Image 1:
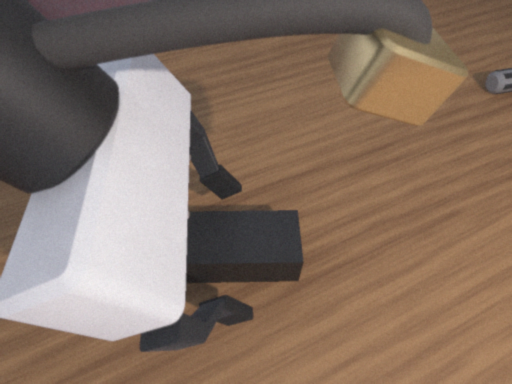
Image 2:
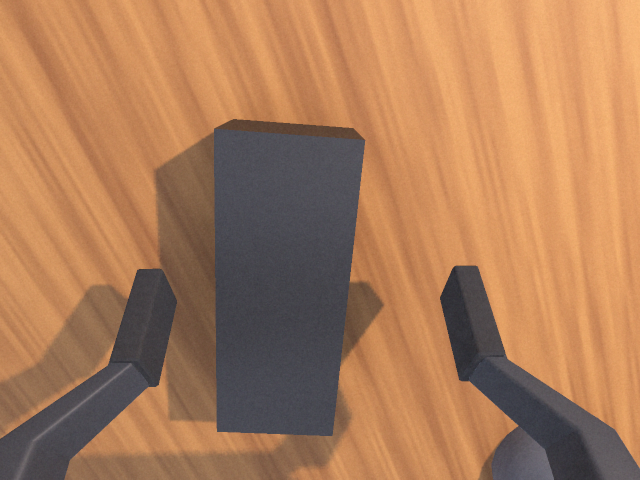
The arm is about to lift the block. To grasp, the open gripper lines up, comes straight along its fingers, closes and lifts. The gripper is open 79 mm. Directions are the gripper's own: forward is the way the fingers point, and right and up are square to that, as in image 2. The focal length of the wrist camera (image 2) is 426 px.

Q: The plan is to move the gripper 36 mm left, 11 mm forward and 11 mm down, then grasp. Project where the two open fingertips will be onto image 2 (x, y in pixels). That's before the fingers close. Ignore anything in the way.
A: (75, 276) and (321, 274)

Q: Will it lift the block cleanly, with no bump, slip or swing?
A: No
